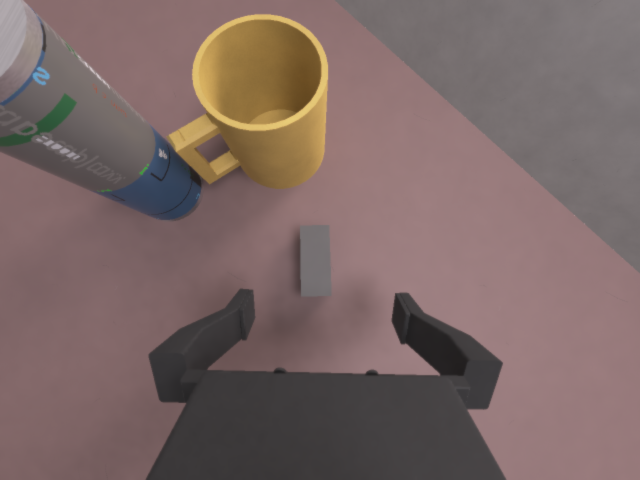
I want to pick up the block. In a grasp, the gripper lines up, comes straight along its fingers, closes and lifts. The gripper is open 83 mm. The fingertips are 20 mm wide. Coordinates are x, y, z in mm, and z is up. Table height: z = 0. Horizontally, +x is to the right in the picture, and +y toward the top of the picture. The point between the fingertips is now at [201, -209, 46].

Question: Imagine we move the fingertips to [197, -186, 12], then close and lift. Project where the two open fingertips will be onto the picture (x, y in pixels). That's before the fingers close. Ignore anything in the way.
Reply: [260, 269] and [371, 272]

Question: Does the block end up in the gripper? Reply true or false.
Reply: true
